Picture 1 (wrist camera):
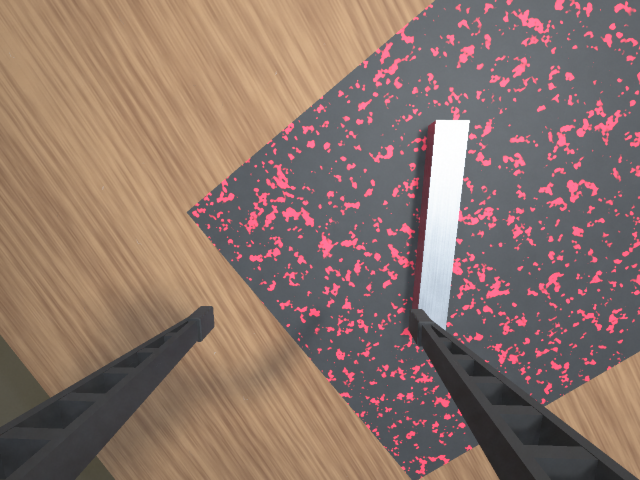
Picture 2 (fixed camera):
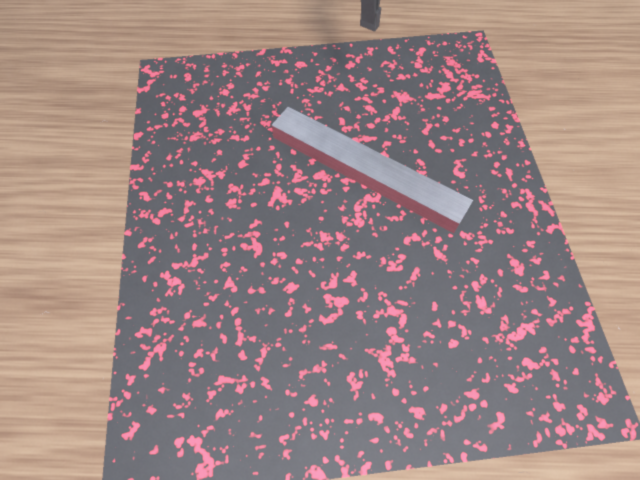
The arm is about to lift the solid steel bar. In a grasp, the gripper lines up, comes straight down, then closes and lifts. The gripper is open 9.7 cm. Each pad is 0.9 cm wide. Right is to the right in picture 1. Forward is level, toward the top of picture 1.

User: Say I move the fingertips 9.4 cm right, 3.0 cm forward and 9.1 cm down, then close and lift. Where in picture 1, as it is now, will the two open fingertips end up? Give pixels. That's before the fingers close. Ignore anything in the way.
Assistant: [374, 233] and [498, 234]

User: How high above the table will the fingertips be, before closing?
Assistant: 0.5 cm

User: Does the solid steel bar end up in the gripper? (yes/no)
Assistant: yes
